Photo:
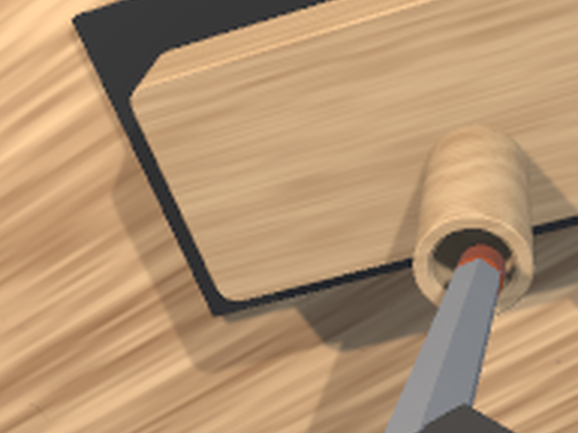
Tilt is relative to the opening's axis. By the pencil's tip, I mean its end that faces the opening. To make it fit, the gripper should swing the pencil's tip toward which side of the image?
Left
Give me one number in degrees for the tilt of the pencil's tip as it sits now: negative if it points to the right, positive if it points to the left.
-4°
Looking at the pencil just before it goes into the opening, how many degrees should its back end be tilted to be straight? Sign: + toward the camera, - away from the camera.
-21°
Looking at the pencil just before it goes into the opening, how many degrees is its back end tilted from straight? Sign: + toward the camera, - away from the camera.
+21°
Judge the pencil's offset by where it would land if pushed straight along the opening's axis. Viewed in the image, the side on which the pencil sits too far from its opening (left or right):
Right
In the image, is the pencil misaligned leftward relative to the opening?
No
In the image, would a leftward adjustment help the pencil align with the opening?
Yes
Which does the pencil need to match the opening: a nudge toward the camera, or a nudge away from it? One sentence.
It needs a nudge away from the camera.
